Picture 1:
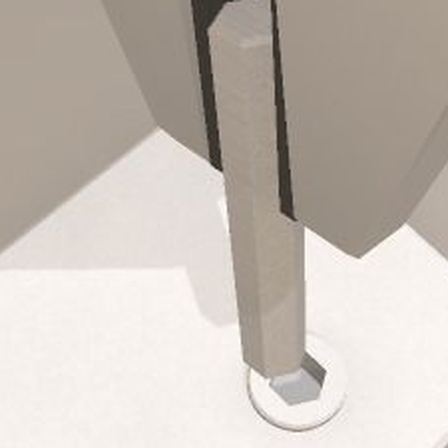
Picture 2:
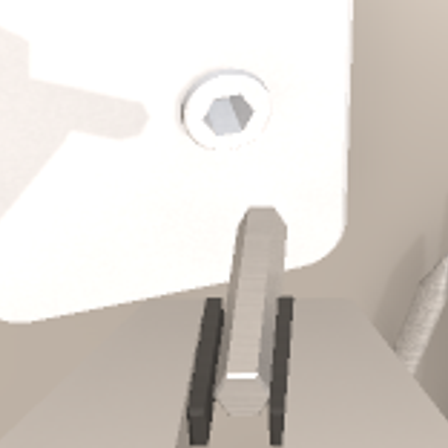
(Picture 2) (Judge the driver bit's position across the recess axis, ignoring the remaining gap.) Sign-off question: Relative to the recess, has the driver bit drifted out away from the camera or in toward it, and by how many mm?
Out away from the camera, 3.9 mm
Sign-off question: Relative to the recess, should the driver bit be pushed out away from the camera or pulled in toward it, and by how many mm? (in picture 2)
In toward the camera, 3.9 mm
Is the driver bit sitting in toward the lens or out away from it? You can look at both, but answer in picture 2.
out
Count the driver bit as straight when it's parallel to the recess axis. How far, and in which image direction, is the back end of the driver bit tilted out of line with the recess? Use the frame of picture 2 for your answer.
14° to the left
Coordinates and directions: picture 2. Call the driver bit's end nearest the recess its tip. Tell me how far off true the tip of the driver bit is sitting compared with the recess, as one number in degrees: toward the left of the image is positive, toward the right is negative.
-14°
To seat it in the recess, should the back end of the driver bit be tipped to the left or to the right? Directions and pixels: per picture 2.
right
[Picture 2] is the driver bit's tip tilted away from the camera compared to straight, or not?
yes
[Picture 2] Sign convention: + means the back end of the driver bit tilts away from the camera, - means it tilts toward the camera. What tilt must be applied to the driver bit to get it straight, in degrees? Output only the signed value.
+17
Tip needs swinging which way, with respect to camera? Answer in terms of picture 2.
Toward the camera.
